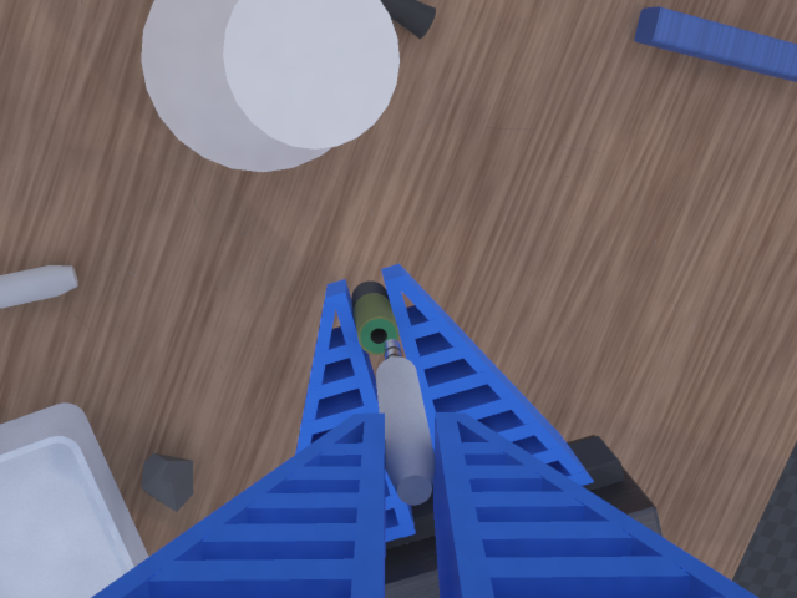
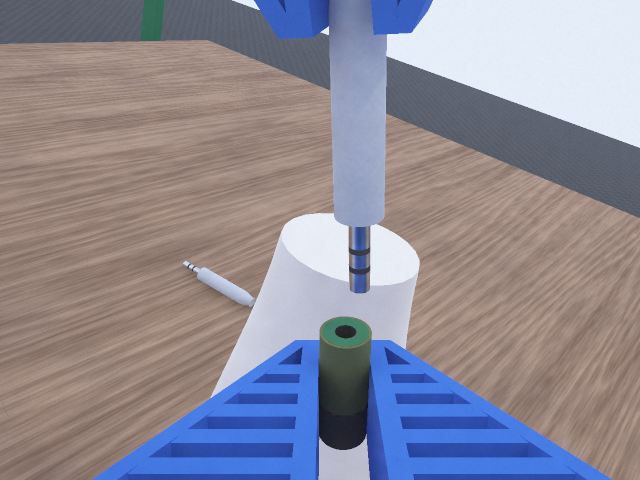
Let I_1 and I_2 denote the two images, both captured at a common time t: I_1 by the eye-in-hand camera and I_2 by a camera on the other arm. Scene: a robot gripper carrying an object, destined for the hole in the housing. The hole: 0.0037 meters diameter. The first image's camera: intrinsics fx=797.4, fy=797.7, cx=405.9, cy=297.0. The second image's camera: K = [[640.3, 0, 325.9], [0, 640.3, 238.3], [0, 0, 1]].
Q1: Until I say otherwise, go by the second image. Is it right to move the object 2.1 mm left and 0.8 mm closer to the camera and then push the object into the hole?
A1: Not yet. Swing the object's rear end 2.4° right, pivoting on its tip. Then make that move, and slide it straight in.
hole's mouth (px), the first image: (378, 336)
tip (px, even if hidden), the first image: (391, 345)
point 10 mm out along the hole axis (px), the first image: (383, 355)
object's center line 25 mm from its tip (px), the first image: (400, 402)
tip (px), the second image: (359, 290)
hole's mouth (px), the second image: (345, 331)
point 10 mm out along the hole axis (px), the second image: (347, 283)
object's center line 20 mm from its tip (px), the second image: (358, 180)
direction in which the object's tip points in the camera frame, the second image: [0.03, 0.88, 0.48]
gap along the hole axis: 8.1 mm
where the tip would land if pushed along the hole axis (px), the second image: (358, 329)
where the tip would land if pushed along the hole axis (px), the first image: (387, 330)

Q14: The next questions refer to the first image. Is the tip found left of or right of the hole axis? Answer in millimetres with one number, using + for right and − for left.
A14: 2.2

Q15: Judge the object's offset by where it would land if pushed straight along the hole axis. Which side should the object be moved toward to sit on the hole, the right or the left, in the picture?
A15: left
